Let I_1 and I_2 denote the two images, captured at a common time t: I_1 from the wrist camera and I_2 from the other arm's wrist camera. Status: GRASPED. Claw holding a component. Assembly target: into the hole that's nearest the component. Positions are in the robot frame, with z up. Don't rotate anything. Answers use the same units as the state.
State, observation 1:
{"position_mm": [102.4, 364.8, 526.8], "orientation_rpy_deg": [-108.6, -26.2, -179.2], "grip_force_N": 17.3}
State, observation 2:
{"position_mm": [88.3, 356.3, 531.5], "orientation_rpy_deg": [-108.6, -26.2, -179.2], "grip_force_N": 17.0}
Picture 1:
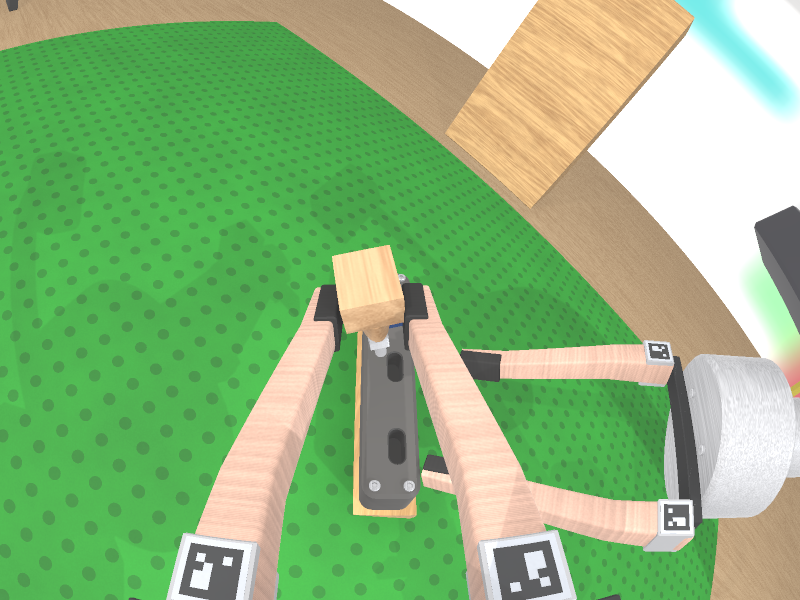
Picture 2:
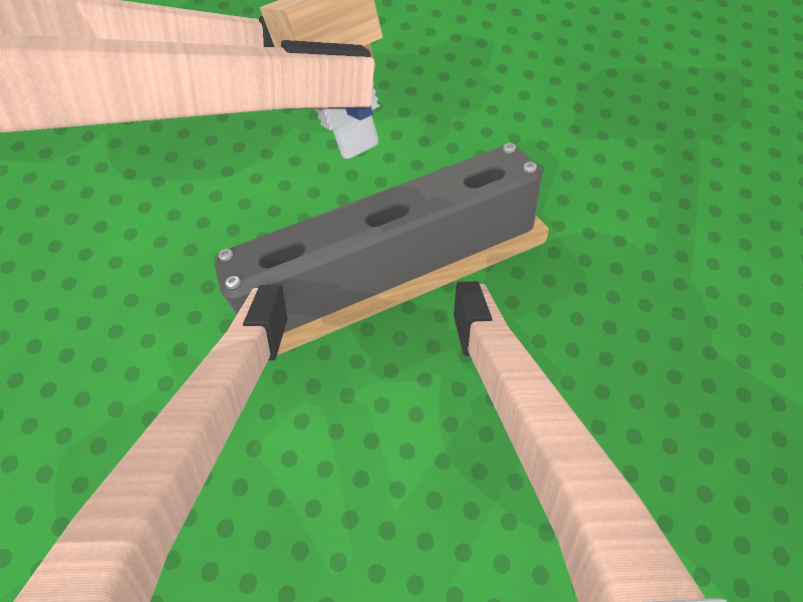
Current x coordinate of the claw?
88.3 mm
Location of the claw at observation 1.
[102.4, 364.8, 526.8]
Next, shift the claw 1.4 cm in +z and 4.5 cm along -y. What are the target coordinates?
[88.3, 311.3, 545.5]
